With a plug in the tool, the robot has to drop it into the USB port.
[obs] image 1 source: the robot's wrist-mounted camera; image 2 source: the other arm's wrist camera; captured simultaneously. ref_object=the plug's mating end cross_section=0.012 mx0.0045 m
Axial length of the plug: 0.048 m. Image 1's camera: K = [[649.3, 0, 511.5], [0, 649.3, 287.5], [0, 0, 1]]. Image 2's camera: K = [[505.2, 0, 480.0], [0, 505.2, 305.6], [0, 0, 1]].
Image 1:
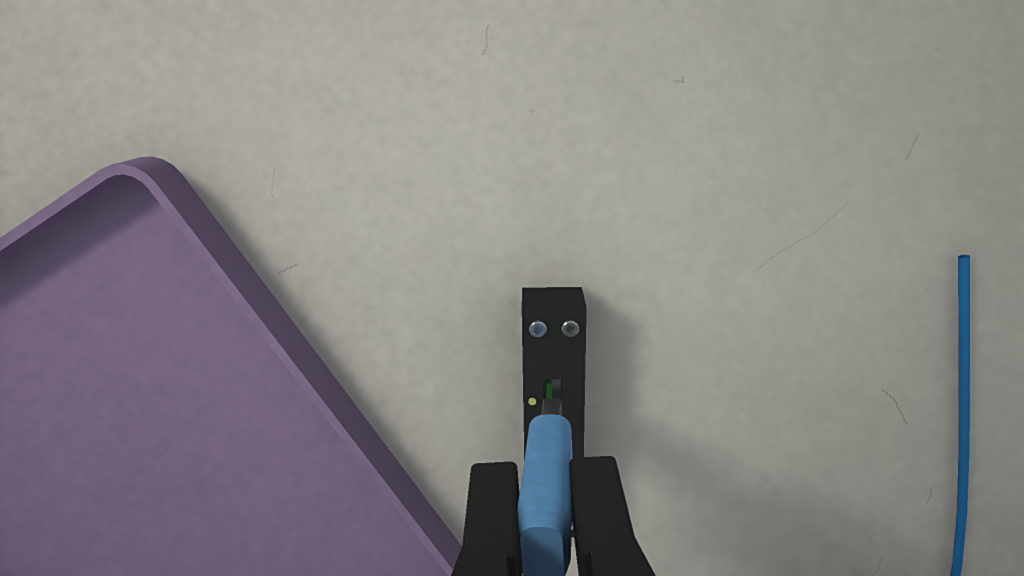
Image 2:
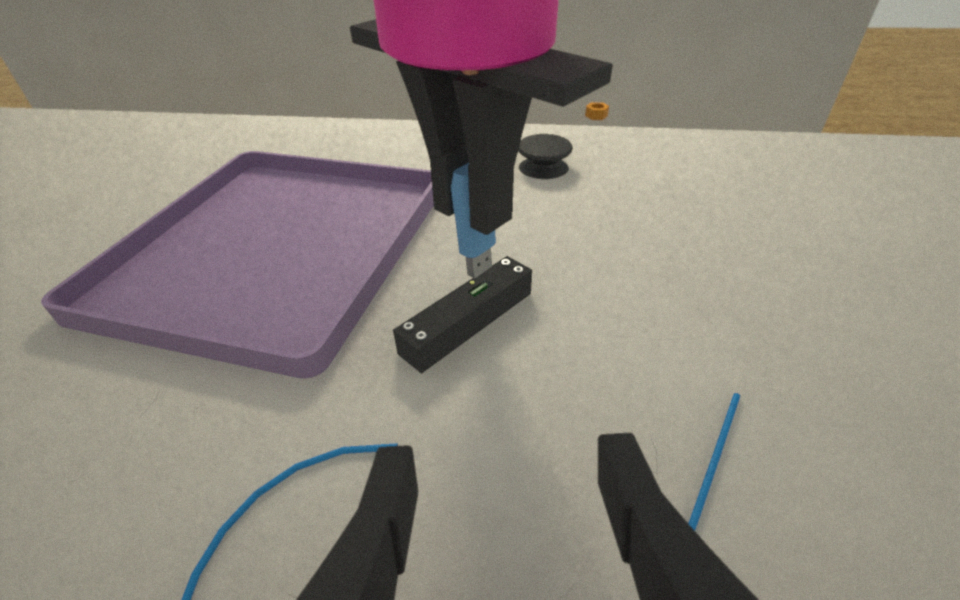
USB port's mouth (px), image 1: (552, 400)
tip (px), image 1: (553, 419)
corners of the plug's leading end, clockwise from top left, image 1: (543, 398), (561, 398), (563, 440), (545, 440)
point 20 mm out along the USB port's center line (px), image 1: (555, 443)
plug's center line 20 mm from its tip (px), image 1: (549, 466)
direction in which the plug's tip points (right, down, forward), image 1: [0.10, -0.33, 0.94]
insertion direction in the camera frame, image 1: [0.02, -0.34, 0.94]
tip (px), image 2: (479, 270)
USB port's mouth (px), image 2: (480, 287)
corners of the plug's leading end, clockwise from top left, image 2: (467, 275), (485, 263), (492, 266), (474, 279)
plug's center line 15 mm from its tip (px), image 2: (477, 241)
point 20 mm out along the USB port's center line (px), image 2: (479, 252)
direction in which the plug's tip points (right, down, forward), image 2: [0.08, 0.78, 0.62]
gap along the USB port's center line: 9.7 mm
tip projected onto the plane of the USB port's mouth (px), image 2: (480, 287)
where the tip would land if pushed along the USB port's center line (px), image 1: (552, 400)
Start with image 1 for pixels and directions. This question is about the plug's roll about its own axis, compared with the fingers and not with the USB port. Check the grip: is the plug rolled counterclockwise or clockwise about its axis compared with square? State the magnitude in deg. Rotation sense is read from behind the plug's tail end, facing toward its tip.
0°
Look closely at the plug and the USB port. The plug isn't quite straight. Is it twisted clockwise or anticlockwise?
anticlockwise
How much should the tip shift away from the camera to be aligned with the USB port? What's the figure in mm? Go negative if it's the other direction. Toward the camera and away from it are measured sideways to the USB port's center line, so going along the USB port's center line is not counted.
0.2
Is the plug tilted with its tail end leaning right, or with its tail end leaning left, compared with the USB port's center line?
left
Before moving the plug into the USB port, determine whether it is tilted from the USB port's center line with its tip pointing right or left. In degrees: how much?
4° right
